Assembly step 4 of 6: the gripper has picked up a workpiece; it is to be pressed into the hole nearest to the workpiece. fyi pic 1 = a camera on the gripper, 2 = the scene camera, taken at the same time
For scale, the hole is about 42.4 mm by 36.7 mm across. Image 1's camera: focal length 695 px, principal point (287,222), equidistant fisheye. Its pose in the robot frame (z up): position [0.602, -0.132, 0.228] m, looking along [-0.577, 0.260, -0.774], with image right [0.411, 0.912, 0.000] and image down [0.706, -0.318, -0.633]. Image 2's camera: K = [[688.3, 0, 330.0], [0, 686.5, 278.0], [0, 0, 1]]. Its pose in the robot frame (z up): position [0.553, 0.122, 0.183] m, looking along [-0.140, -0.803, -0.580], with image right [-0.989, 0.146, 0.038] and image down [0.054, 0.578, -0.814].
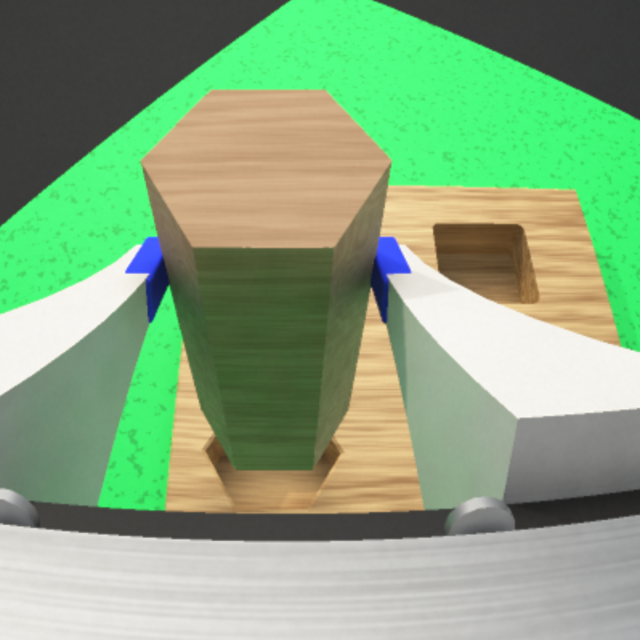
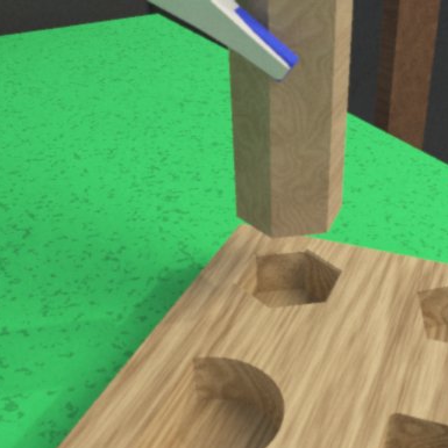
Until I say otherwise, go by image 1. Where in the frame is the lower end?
(274,410)
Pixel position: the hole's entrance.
(272,451)
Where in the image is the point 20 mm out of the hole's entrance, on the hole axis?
(271,428)
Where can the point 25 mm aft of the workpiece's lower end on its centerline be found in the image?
(272,369)
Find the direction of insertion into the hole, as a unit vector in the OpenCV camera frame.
[0.00, 0.63, 0.77]
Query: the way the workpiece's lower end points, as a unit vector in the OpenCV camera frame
[0.00, 0.63, 0.77]
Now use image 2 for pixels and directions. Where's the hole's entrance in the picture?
(288,276)
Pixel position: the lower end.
(289,211)
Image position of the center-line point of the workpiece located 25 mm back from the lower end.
(290,150)
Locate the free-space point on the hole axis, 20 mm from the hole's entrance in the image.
(288,234)
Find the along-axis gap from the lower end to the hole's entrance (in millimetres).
31 mm
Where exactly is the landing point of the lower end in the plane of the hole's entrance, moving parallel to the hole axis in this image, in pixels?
(289,278)
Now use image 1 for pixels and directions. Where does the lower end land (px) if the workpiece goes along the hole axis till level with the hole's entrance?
(276,449)
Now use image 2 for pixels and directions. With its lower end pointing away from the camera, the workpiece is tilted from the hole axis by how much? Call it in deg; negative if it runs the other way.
0
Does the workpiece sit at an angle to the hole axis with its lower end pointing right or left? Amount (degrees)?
0°
